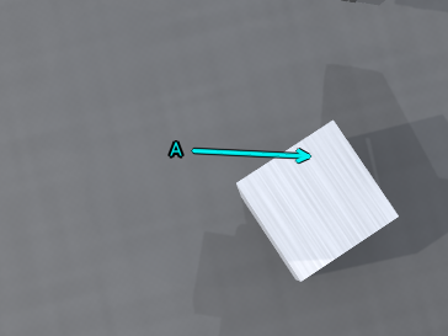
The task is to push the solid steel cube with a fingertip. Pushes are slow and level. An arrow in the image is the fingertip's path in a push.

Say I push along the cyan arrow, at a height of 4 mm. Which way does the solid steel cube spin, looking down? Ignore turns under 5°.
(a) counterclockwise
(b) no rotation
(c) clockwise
c
